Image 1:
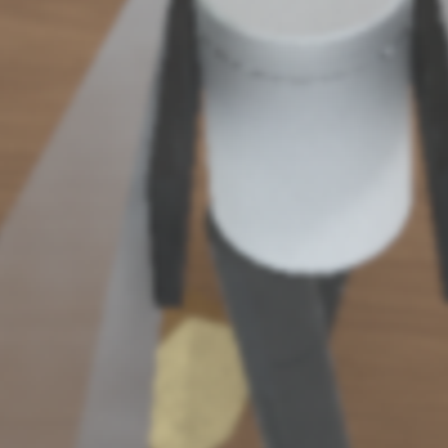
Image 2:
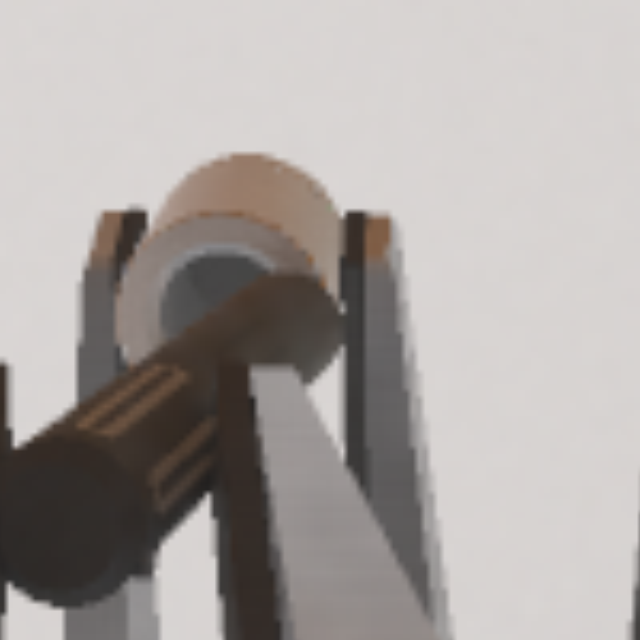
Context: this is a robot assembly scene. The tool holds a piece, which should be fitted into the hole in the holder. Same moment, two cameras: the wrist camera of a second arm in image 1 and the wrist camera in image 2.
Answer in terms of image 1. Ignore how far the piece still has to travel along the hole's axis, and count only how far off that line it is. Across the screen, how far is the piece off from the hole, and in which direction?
6.4 mm to the left
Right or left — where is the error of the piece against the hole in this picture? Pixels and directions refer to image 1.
Left
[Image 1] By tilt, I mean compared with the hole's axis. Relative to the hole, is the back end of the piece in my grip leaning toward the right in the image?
Yes
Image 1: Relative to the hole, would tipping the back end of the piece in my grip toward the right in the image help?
No
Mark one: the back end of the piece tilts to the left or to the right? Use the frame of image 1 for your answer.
right
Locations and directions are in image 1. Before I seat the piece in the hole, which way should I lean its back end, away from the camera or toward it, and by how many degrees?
Toward the camera, by 5 degrees.
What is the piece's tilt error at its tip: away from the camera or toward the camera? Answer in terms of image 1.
The tip is off by 5° toward the camera.
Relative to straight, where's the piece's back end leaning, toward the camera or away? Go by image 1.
It's leaning away from the camera.
